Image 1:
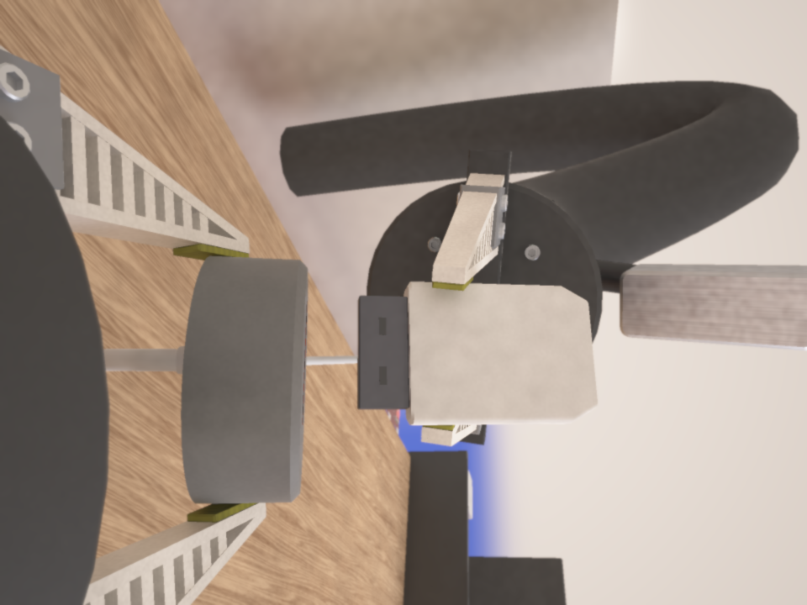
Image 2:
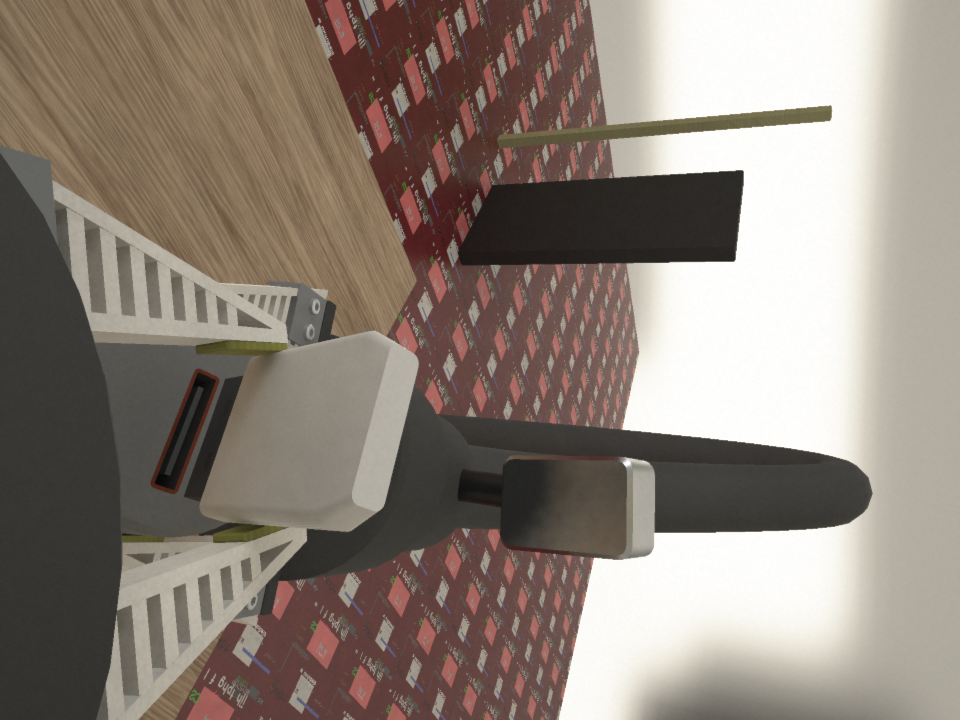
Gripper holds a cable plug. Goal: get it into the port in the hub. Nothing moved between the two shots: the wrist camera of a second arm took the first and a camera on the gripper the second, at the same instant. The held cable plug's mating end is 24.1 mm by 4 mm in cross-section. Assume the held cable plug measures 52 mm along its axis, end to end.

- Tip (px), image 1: (358, 352)
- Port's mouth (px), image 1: (304, 362)
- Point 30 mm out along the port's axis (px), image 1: (443, 364)
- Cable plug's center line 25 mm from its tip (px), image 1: (471, 353)
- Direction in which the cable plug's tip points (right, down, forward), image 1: [-0.99, -0.02, -0.16]
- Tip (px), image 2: (213, 439)
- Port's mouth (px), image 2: (186, 429)
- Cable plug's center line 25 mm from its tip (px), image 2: (284, 433)
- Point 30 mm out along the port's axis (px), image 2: (266, 420)
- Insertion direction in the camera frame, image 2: [-0.75, 0.12, 0.65]
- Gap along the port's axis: 11.2 mm
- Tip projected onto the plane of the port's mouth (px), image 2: (186, 441)
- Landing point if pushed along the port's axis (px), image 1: (305, 350)

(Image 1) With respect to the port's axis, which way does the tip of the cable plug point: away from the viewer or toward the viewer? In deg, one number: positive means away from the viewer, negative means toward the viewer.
-1

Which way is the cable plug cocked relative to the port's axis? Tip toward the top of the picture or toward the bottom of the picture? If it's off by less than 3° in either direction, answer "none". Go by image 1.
none

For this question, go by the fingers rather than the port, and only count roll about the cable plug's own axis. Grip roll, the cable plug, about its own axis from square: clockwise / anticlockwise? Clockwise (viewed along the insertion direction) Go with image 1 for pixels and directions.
Clockwise
